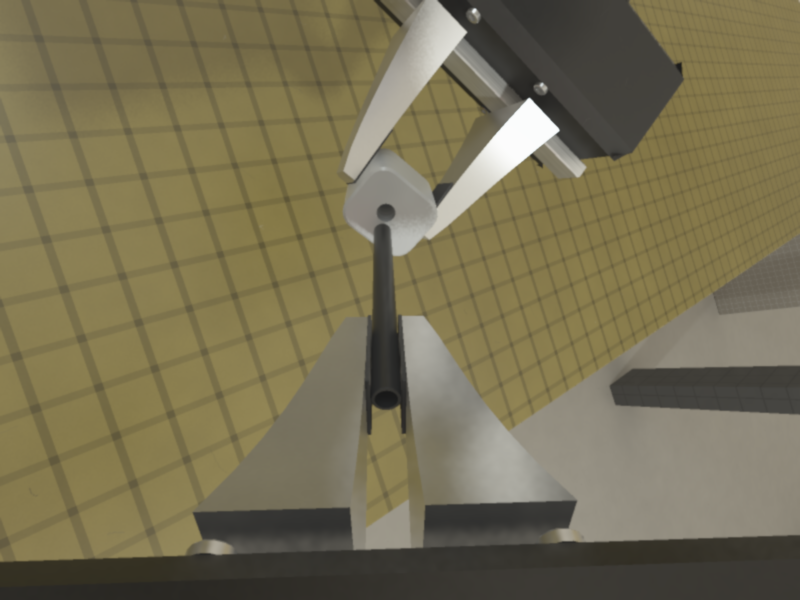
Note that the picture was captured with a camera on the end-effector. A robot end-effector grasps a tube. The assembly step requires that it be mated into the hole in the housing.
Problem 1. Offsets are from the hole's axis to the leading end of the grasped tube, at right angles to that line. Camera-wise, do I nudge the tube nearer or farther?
nearer
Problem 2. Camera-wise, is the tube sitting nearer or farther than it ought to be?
farther
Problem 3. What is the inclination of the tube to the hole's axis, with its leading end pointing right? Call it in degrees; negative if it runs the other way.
0
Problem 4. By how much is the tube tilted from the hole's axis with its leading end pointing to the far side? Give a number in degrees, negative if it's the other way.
-1
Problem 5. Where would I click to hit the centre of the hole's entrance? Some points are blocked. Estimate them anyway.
[385, 212]
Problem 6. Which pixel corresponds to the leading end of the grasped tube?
[382, 231]
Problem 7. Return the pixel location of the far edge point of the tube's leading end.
[382, 239]
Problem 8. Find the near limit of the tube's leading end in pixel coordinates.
[382, 223]
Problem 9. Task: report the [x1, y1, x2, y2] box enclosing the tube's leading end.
[373, 223, 391, 239]
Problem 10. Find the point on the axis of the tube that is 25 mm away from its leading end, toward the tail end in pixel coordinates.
[383, 263]
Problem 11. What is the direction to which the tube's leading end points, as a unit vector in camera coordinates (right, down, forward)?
[-0.04, -0.53, 0.85]
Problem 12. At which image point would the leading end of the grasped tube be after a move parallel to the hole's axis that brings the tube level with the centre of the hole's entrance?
[382, 231]
